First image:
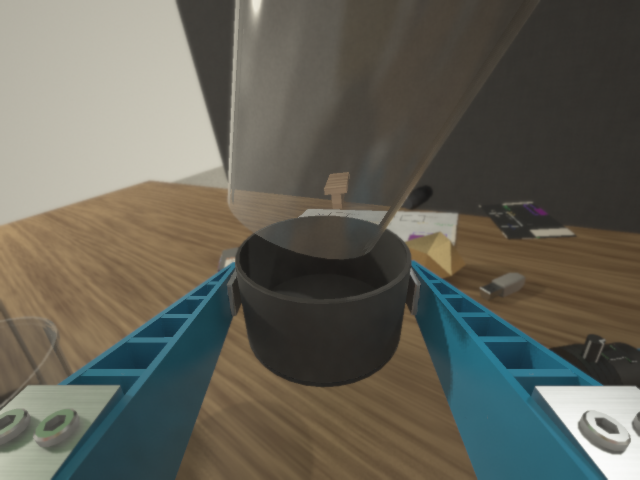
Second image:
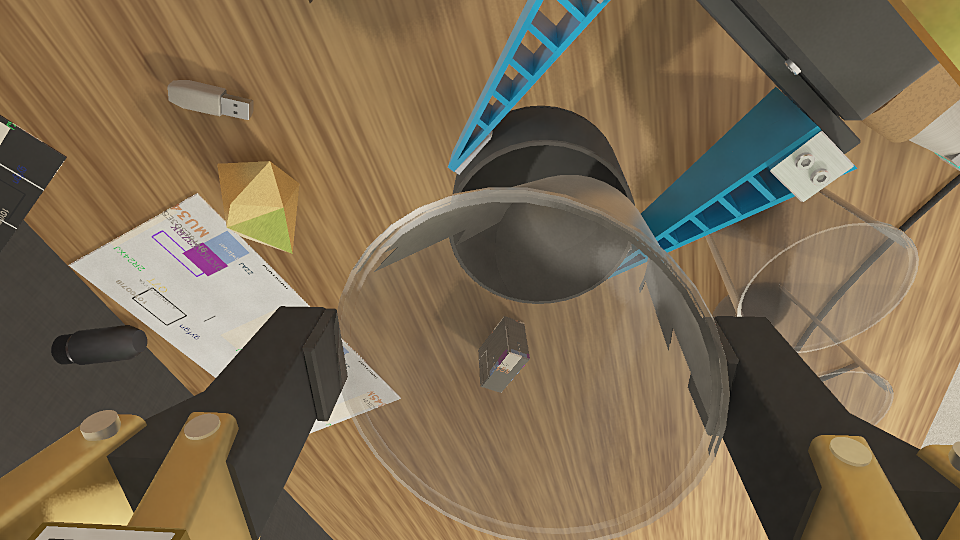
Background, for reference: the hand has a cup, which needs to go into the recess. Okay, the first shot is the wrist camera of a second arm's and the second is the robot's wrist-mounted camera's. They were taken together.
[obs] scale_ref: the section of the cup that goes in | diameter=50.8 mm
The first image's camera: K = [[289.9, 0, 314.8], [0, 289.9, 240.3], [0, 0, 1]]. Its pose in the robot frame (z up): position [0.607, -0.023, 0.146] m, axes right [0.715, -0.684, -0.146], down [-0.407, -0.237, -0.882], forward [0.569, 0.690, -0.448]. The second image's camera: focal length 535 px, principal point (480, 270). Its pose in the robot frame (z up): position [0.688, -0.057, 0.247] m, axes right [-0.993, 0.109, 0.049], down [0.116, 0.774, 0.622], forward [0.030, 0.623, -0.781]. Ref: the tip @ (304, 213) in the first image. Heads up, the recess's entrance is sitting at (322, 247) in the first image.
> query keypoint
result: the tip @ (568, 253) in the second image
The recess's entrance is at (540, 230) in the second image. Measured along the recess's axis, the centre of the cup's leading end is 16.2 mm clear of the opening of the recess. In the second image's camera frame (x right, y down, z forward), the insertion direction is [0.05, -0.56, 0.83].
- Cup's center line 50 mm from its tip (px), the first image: (361, 44)
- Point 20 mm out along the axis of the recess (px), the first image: (321, 197)
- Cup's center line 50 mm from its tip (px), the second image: (541, 316)
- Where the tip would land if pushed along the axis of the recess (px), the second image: (564, 228)
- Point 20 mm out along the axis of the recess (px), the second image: (543, 261)
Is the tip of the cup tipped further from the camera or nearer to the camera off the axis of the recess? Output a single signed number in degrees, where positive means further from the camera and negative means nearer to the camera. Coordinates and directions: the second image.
16
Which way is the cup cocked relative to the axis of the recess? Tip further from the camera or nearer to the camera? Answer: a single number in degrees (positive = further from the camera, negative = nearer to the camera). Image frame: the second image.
16
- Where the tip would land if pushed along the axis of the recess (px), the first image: (306, 255)
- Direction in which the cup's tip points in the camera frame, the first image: [-0.31, 0.83, 0.47]
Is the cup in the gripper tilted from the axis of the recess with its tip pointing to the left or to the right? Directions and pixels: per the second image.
Right
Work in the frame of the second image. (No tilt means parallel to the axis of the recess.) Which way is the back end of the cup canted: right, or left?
It's canted left.
